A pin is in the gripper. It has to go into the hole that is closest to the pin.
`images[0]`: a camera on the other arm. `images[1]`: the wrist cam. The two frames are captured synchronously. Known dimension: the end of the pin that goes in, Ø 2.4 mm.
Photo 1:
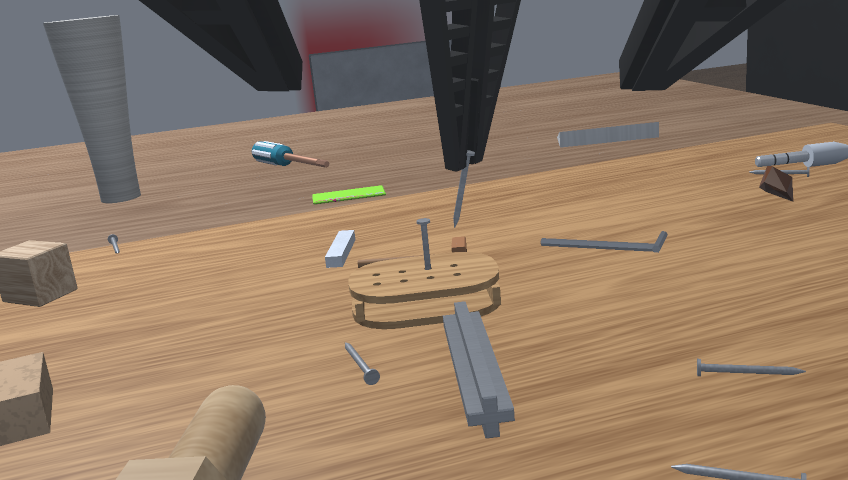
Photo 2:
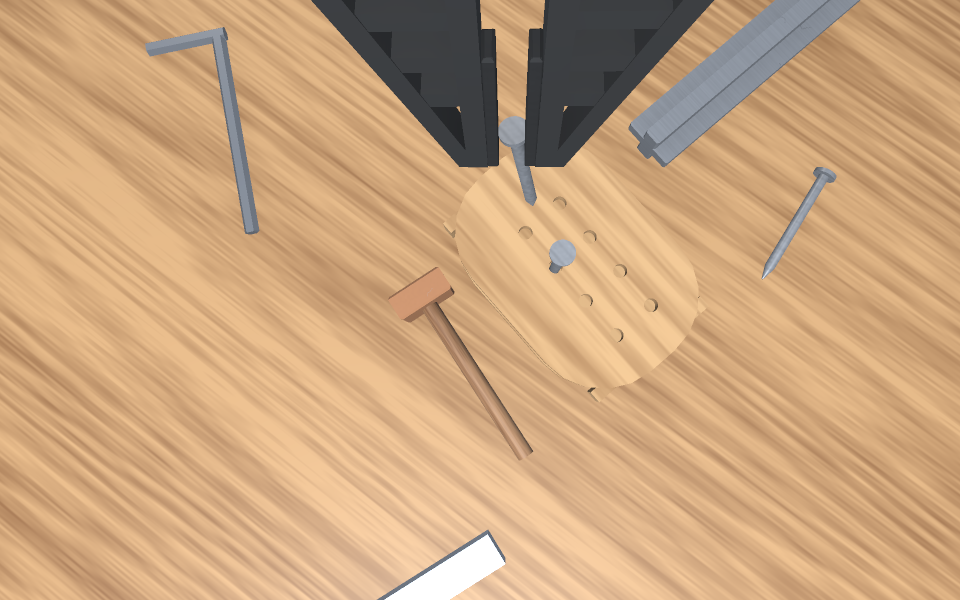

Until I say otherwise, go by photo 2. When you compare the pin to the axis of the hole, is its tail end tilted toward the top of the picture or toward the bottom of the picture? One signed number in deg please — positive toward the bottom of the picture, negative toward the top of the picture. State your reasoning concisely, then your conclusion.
Tip at (532, 205)
30 mm back along its center line: (514, 132)
If it were straight, that would be at (539, 165)
The difference has a component of 34.9 px toward the top of the picture
At about 5.79 px/mm, that's 34.9 / 5.79 = 6.0 mm
Its tail end leans asin(6.0 / 30) = 12° that way, so its tip points toward the bottom of the picture
=> -12
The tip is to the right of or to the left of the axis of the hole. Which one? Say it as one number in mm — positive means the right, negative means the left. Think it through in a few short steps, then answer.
Tip at (532, 205), hole at (525, 232)
Gap along the axis ≈ 16.7 mm
Pushed straight in, it lands at (529, 221)
Its miss has a component of 4.3 px to the right
Scale that way ≈ 4.32 px/mm
Offset = 4.3 / 4.32 = 1.0 mm
=> 1.0
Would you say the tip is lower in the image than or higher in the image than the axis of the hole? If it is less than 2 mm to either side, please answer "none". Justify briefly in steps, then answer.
Tip at (532, 205), hole at (525, 232)
Gap along the axis ≈ 16.7 mm
Pushed straight in, it lands at (529, 221)
Its miss has a component of 11.7 px toward the top of the picture
Scale that way ≈ 4.26 px/mm
Offset = 11.7 / 4.26 = 2.7 mm
=> Higher
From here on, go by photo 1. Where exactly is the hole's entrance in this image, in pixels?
(453, 265)
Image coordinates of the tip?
(454, 227)
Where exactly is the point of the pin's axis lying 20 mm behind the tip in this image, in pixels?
(463, 178)
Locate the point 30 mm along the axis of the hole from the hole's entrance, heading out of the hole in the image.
(447, 193)
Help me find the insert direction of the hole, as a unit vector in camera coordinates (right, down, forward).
[0.10, 0.95, 0.31]
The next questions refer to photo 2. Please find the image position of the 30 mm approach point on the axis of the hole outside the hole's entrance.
(530, 203)
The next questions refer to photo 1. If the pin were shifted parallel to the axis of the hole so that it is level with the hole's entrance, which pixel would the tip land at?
(458, 267)
